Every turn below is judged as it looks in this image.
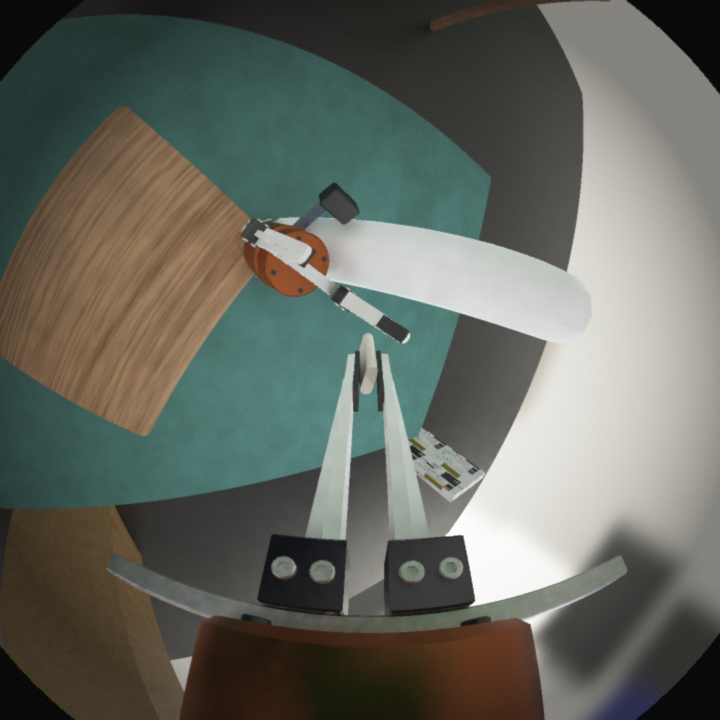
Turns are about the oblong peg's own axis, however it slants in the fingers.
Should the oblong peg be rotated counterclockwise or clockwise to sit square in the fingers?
counterclockwise
